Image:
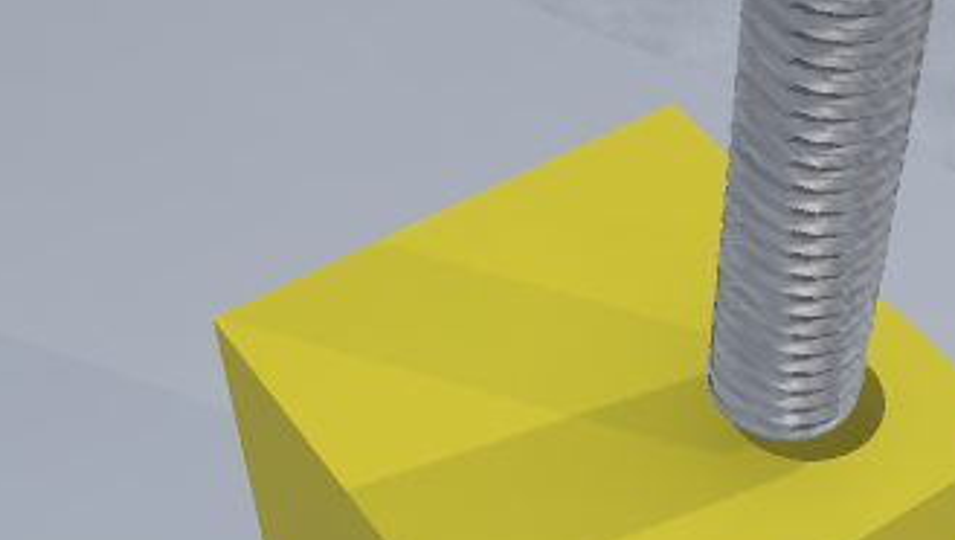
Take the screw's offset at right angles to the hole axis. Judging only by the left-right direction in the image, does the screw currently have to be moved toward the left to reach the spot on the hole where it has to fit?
No
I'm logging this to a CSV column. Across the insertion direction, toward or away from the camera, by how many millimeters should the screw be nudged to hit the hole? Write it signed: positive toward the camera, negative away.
-3.0
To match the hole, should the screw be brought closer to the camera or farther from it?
Farther
